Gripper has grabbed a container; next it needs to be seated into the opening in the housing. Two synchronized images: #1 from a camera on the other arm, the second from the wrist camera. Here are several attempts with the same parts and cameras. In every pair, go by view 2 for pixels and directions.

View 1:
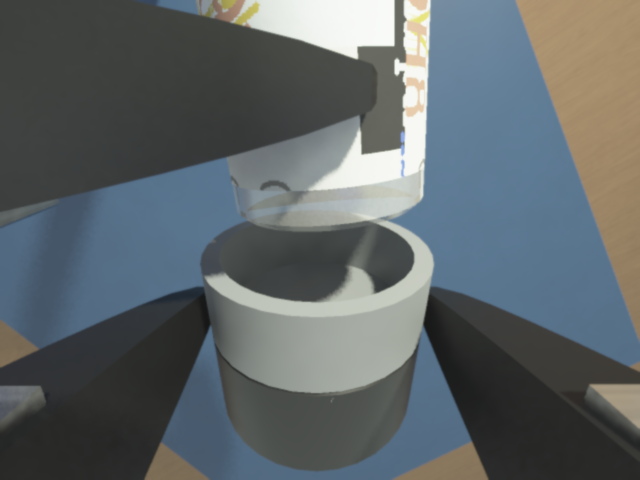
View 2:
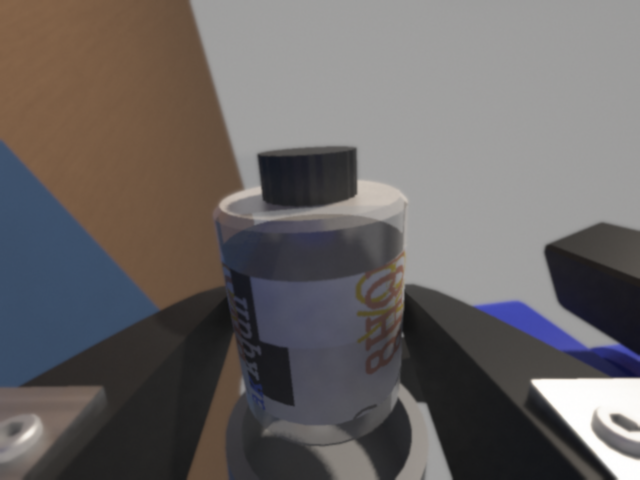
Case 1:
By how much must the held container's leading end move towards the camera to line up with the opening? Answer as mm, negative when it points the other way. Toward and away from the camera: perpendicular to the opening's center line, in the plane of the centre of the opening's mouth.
3.4
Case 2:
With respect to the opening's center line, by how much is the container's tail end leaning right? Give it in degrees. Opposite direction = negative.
-3
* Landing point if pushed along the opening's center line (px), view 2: x=322, y=408

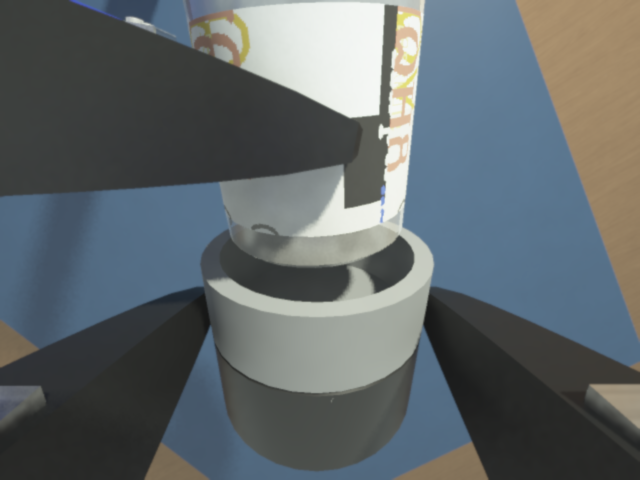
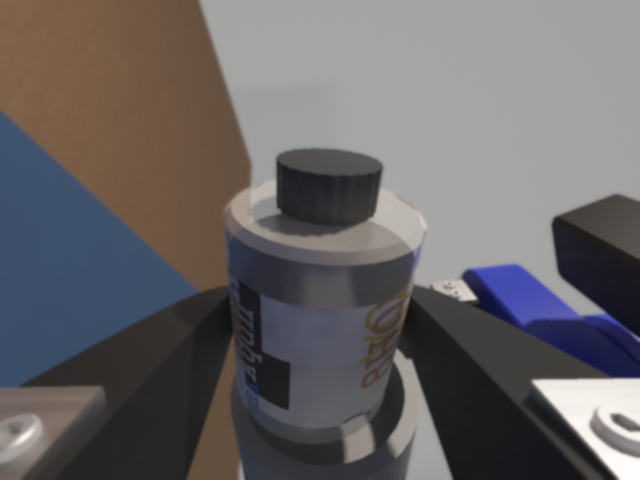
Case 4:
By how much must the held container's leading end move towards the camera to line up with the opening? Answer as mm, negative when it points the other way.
-0.4
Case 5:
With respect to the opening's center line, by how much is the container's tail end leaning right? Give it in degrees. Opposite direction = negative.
4
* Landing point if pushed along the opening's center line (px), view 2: x=312, y=380

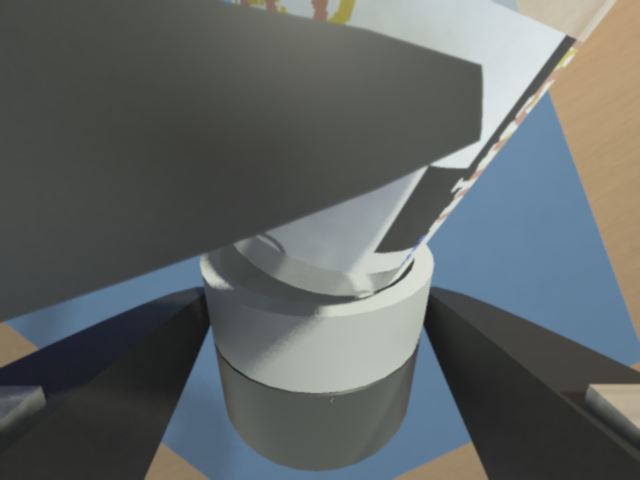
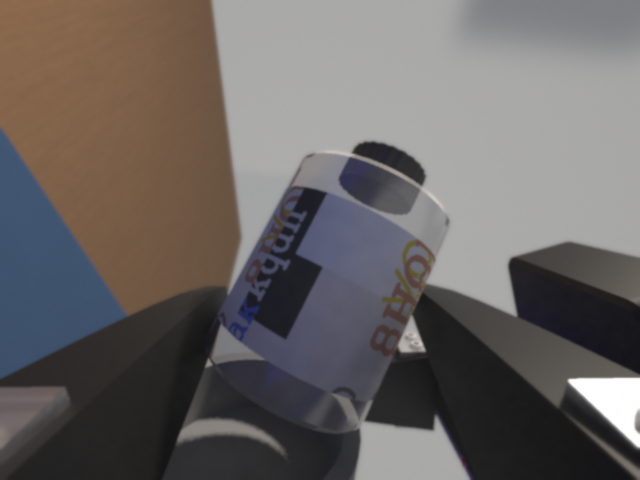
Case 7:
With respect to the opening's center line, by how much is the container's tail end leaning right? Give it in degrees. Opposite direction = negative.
21
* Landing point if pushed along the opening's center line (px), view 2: x=277, y=415

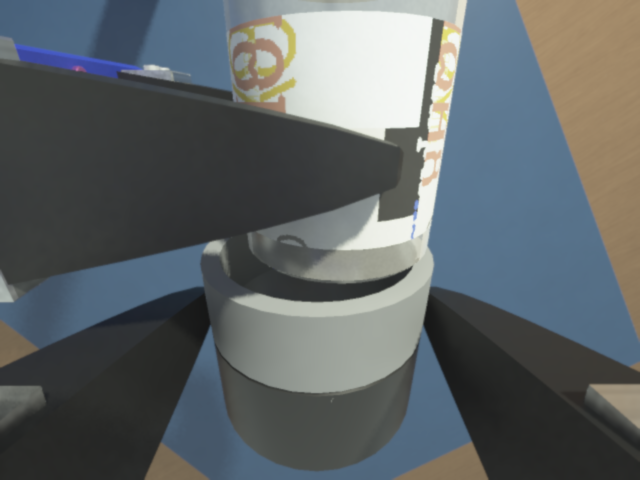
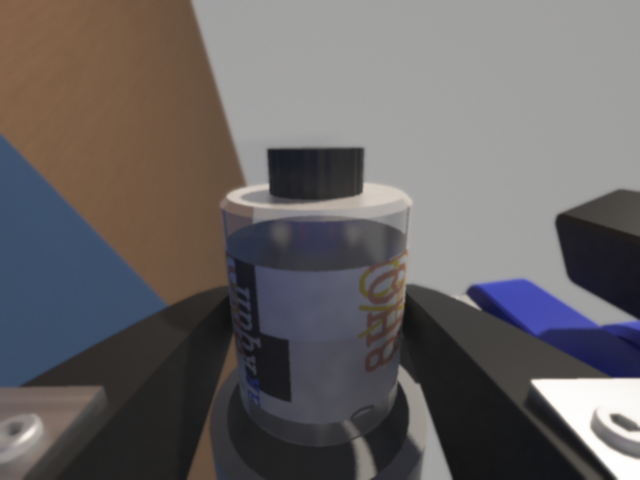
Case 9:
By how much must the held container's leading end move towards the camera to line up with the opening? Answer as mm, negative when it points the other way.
5.9
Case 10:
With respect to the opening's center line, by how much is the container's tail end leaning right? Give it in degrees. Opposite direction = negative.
0
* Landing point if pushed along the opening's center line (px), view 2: x=318, y=383

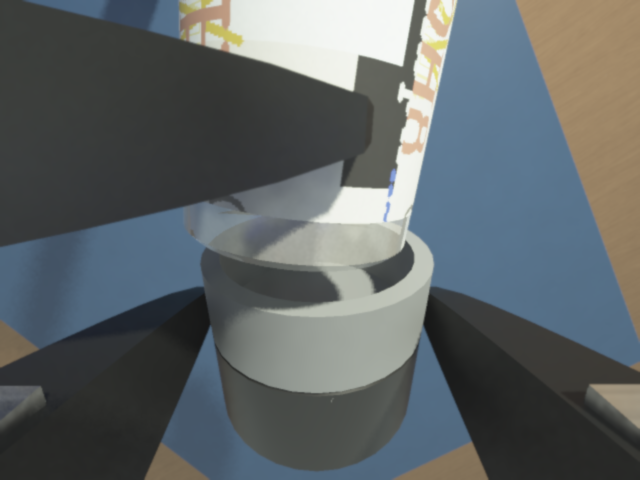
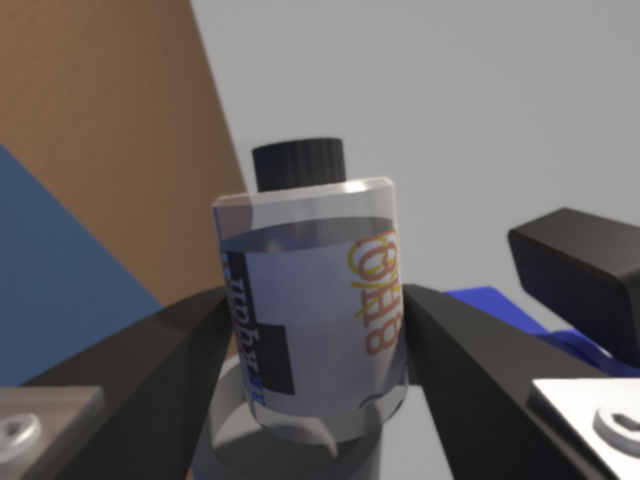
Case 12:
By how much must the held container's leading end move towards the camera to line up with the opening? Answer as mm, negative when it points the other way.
-5.9
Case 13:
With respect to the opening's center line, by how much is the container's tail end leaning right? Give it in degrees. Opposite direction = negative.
-6
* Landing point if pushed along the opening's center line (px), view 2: x=327, y=408

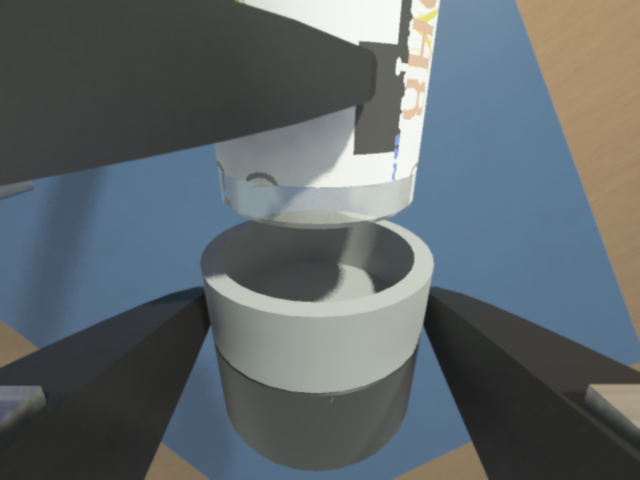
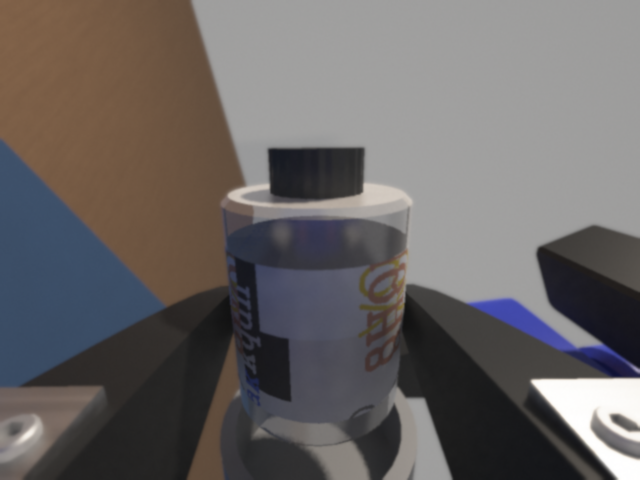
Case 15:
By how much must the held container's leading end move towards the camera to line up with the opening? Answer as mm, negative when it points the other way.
0.0
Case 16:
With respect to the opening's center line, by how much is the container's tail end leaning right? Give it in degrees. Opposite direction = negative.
0
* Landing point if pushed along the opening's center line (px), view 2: x=318, y=414
